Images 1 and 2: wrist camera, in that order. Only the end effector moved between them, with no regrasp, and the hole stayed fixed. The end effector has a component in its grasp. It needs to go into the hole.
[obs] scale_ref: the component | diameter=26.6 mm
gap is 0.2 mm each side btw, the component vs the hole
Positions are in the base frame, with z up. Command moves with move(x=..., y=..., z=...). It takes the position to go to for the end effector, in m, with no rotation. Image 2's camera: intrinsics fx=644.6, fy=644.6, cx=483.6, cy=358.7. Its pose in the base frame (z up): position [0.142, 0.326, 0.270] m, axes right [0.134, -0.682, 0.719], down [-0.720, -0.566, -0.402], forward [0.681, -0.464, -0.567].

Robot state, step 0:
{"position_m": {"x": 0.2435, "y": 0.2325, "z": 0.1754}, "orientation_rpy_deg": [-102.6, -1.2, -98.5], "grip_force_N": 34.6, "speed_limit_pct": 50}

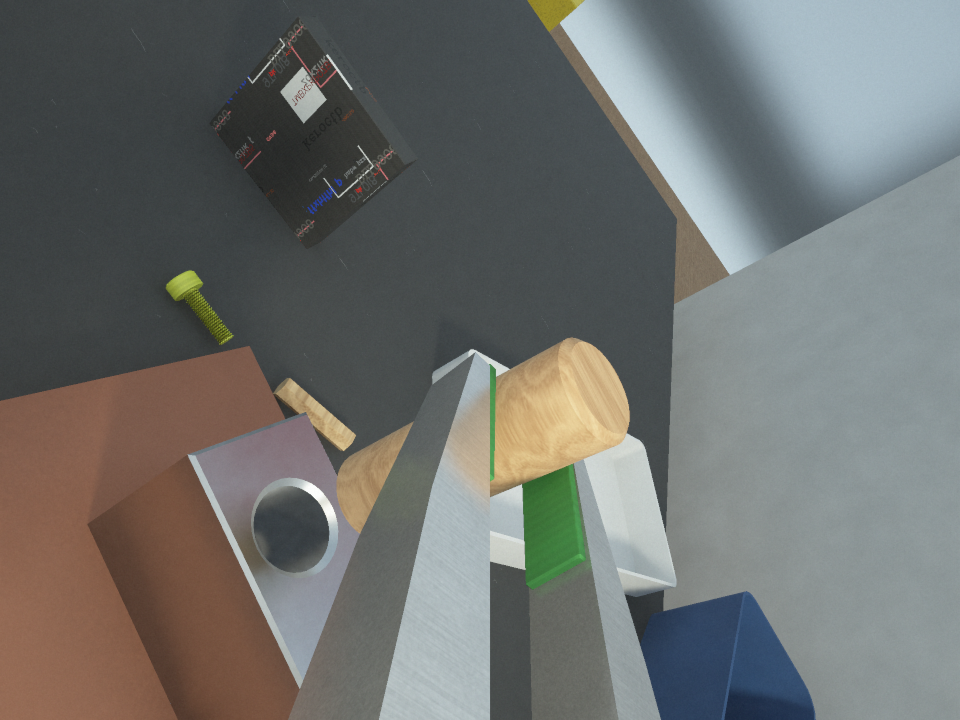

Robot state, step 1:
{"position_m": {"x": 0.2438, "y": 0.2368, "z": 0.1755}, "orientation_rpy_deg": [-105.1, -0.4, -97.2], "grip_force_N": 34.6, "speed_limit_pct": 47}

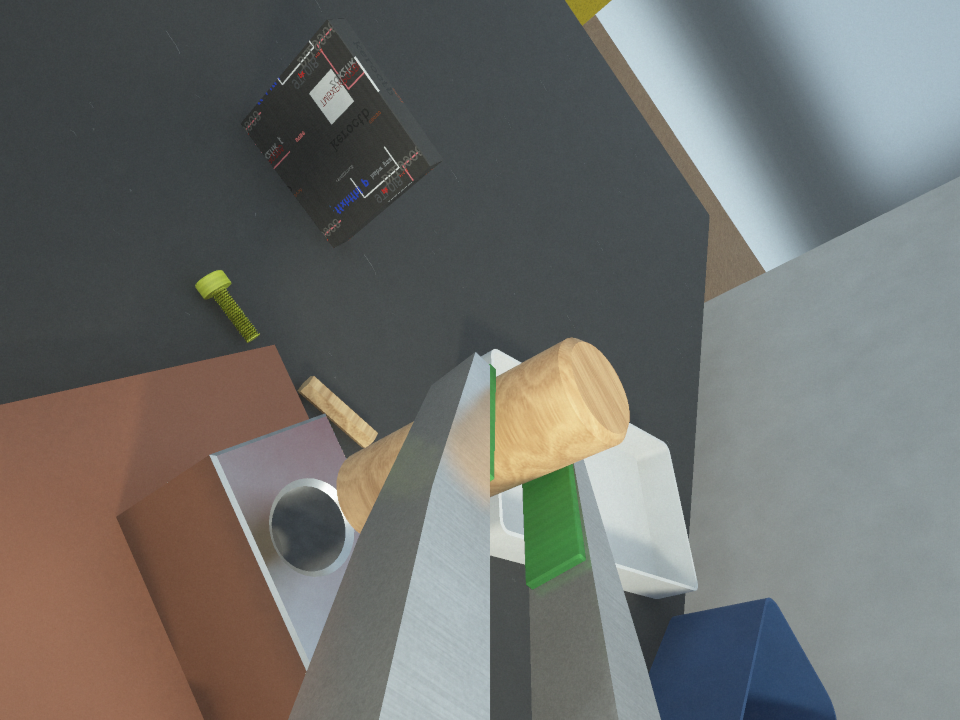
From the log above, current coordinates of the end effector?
{"x": 0.2438, "y": 0.2368, "z": 0.1755}

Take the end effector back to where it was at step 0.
move(x=0.2435, y=0.2325, z=0.1754)

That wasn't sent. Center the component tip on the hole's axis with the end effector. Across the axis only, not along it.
move(x=0.2419, y=0.2370, z=0.1755)

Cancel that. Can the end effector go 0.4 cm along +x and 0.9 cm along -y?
move(x=0.2478, y=0.2278, z=0.1755)
